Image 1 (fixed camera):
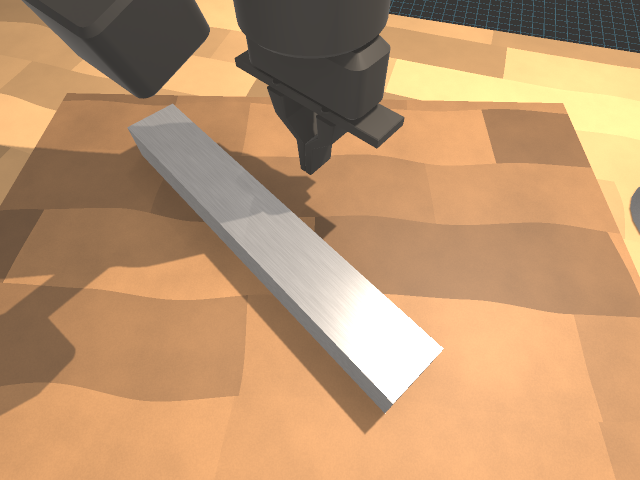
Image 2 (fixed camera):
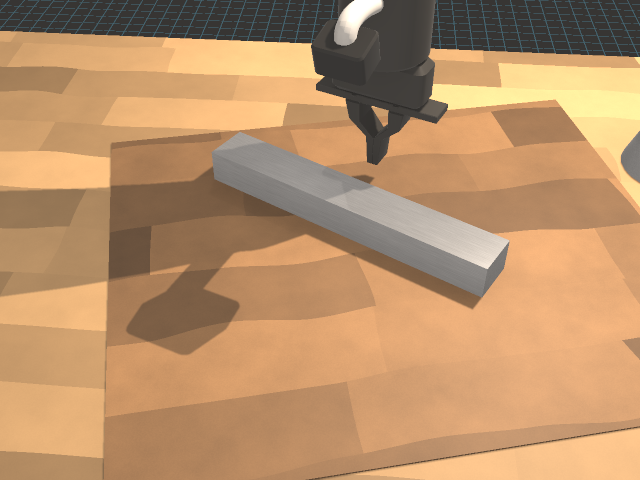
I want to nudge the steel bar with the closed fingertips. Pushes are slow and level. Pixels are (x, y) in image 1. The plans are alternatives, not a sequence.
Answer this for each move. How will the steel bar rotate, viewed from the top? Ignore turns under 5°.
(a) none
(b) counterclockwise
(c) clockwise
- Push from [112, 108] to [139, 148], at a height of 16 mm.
a
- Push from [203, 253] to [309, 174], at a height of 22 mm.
c
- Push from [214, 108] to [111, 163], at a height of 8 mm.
b
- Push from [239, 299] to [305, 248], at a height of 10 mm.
b
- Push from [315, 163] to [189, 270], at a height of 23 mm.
b
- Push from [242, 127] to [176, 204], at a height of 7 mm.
b
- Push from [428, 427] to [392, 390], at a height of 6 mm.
a
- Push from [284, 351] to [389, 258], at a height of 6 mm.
b
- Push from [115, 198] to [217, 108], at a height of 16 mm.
c
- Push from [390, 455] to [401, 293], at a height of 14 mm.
b
